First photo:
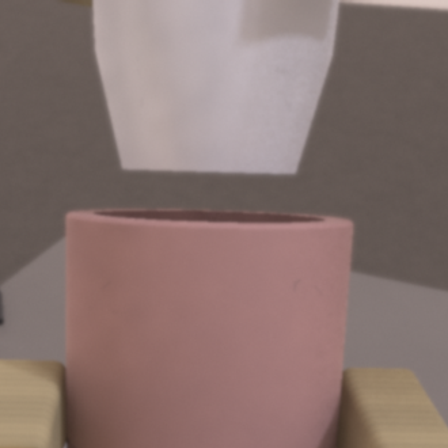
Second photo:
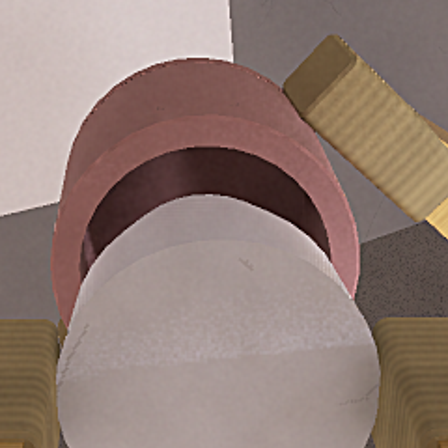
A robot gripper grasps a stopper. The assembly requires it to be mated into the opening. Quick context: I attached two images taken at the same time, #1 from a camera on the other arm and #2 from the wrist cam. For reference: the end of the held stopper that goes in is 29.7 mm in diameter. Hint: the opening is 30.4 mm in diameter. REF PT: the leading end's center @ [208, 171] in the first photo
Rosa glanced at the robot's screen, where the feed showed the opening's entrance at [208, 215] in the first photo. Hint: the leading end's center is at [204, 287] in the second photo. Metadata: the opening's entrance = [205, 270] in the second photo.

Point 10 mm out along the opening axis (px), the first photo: [211, 136]
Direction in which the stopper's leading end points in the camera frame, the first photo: [-0.03, 0.97, 0.25]
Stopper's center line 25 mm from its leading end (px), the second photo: [216, 378]
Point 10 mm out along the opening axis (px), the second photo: [209, 301]
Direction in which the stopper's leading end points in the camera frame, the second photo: [-0.02, -0.45, 0.89]
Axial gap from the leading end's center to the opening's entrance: 5.7 mm
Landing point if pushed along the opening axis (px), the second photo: [202, 270]
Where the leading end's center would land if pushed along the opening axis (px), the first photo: [206, 215]
